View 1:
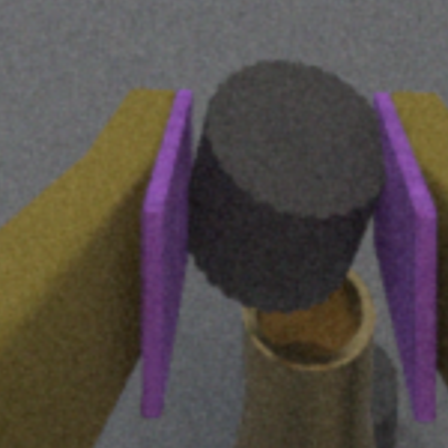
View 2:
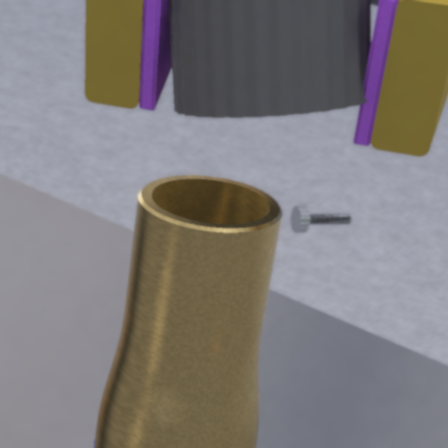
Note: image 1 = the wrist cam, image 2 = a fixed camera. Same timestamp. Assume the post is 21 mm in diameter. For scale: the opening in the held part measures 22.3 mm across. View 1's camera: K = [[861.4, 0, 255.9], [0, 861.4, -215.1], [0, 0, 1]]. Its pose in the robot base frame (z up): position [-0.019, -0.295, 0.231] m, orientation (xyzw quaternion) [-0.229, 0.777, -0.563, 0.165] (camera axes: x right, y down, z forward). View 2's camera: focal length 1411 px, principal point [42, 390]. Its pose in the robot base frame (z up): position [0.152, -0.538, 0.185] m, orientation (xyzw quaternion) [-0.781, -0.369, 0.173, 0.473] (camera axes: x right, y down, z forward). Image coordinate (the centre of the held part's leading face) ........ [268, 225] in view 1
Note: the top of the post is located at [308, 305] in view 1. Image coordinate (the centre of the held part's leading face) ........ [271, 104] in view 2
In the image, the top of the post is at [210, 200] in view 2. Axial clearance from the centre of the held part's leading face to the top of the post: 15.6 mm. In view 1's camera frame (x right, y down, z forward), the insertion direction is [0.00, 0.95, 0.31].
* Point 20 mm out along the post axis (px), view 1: [311, 204]
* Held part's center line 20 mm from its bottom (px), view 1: [298, 135]
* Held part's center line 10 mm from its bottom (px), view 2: [269, 30]
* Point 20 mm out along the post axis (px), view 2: [230, 65]
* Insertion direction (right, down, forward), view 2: [-0.08, 0.87, 0.49]
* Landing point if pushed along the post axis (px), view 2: [254, 209]
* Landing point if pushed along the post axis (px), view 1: [267, 303]
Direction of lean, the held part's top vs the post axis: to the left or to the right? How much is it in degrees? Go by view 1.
Right, 12°
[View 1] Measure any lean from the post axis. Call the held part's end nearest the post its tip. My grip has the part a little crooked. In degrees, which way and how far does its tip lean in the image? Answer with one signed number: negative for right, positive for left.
12°
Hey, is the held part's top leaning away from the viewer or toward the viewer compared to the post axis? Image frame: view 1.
Toward
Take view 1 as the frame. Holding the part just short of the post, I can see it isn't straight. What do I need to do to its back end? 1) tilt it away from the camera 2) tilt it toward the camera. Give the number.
1
